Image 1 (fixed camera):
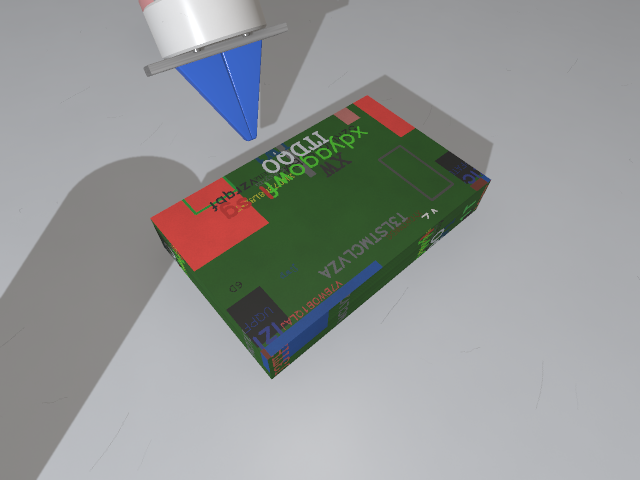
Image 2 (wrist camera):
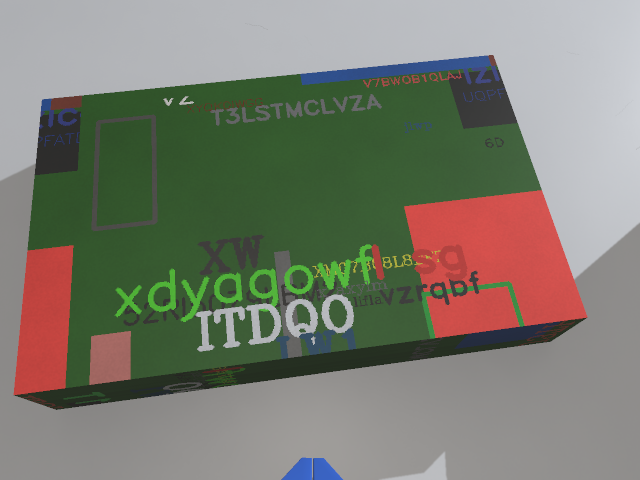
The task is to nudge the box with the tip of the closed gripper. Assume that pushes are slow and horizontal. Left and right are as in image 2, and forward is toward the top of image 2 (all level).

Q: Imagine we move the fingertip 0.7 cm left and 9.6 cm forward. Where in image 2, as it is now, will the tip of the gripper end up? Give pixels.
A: (295, 196)

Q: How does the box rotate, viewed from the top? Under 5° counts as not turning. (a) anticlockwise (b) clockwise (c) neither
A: c

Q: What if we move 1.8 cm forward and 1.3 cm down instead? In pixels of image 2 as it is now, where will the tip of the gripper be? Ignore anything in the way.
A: (312, 412)
